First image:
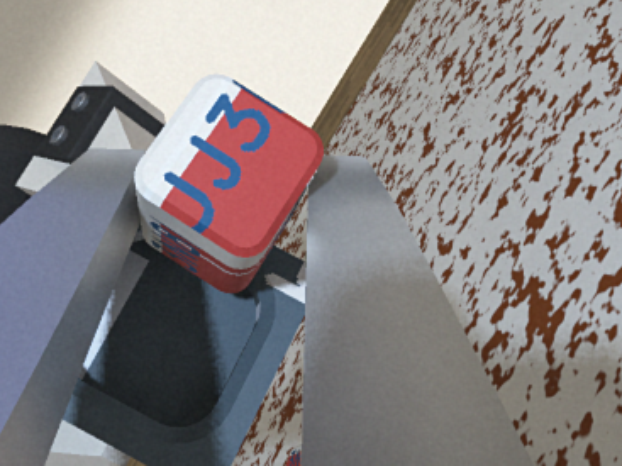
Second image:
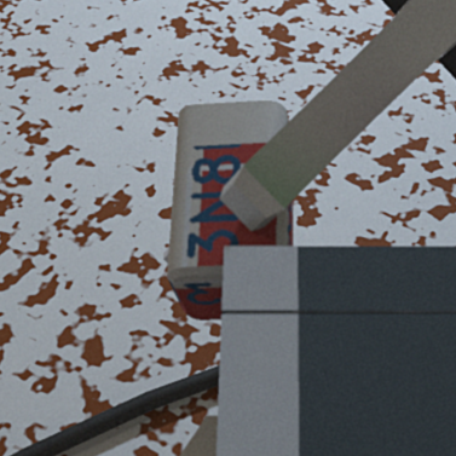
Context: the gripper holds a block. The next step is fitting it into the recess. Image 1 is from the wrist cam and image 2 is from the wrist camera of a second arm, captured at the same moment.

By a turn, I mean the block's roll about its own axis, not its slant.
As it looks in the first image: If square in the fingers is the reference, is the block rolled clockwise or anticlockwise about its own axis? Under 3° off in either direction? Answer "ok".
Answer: Clockwise
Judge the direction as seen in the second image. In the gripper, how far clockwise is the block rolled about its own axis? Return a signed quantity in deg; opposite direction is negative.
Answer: -30
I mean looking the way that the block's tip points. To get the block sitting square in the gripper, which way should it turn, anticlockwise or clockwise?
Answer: Anticlockwise
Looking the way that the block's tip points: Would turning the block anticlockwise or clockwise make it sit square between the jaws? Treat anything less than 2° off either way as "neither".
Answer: Anticlockwise
